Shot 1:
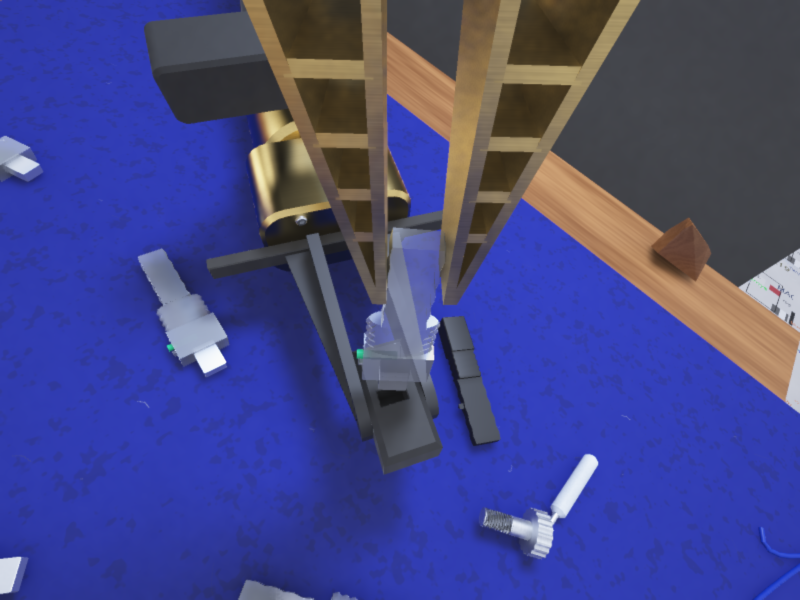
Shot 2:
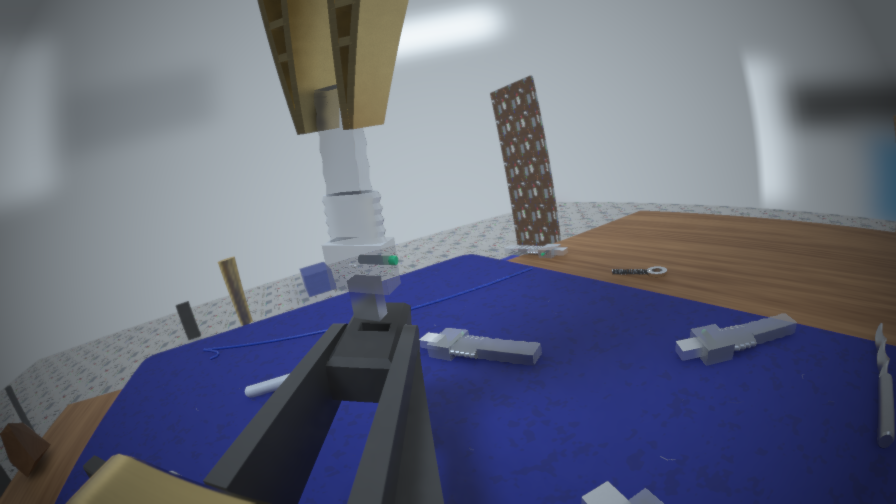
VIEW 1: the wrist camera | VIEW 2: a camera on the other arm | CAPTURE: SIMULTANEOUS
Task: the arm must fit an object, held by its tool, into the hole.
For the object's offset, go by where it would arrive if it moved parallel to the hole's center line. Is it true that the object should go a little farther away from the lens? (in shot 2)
Yes
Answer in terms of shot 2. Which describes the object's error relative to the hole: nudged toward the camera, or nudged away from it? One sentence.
It's nudged toward the camera.
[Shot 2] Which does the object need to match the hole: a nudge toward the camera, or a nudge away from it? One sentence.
It needs a nudge away from the camera.
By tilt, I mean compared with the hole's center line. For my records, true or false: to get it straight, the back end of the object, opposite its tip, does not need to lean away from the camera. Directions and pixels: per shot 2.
False
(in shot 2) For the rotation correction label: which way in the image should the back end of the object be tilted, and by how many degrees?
Right, 5°
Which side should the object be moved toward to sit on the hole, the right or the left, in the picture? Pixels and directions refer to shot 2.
right
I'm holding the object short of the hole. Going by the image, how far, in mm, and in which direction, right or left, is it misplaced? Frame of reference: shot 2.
0.9 mm, left
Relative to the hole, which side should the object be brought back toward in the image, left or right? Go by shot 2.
Right
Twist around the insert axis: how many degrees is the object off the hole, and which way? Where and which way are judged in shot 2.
18°, clockwise
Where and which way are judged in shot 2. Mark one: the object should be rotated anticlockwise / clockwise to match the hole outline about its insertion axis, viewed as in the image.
anticlockwise
